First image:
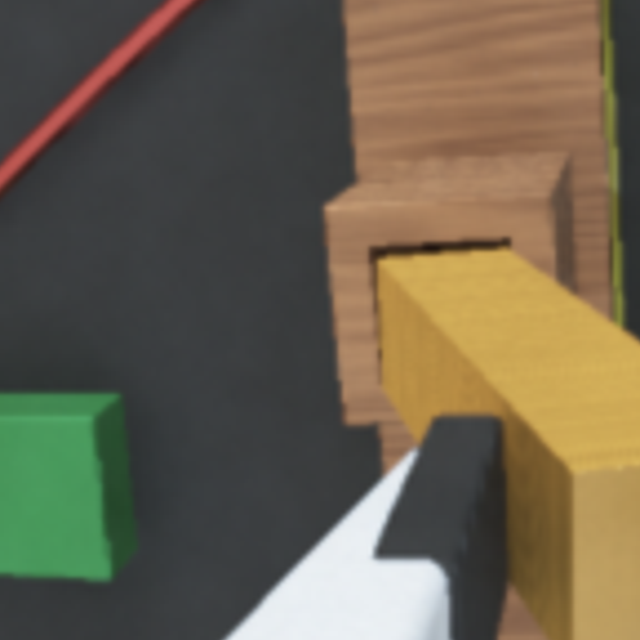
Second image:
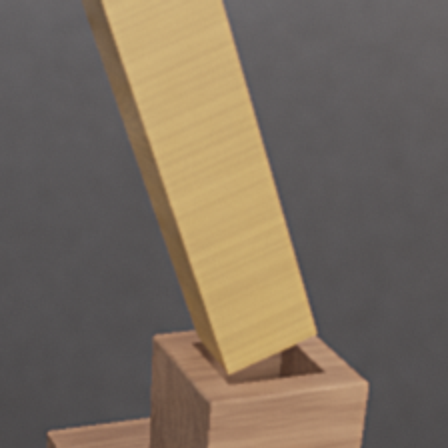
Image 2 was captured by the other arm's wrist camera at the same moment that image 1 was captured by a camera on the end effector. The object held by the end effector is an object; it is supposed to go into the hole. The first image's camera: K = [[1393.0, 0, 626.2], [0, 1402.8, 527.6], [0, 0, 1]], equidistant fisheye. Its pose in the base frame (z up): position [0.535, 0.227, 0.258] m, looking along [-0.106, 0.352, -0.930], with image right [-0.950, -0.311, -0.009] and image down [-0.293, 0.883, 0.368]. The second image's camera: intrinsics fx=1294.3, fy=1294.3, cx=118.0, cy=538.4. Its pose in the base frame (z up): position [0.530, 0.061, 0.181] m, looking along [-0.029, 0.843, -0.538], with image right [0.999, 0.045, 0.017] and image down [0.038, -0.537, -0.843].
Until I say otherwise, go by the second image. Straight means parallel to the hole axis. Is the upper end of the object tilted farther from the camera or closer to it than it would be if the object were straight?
closer
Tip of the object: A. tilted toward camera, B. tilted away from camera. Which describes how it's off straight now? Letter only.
B
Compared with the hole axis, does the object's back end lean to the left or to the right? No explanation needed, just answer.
Left
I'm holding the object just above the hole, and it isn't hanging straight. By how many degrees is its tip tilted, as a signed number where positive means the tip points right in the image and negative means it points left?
19°
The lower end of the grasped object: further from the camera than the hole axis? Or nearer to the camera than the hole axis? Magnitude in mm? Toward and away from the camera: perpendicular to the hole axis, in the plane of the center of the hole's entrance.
Nearer, 0.3 mm
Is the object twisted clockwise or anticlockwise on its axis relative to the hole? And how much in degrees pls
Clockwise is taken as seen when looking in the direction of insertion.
Clockwise, 3°
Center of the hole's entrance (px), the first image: (444, 312)
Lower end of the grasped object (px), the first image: (445, 319)
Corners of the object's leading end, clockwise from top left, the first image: (377, 259), (508, 248), (510, 376), (383, 389)
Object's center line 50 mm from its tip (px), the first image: (568, 447)
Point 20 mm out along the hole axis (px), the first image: (420, 351)
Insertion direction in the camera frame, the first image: [0.01, -0.37, 0.93]
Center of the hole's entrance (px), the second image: (257, 357)
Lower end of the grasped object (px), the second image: (255, 336)
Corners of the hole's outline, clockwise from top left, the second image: (191, 343), (283, 332), (326, 372), (229, 385)
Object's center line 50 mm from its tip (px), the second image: (167, 58)
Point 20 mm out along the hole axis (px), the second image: (266, 247)
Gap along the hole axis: 4.2 mm
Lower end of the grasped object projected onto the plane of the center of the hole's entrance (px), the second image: (254, 358)
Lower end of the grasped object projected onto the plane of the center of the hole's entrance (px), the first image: (449, 311)
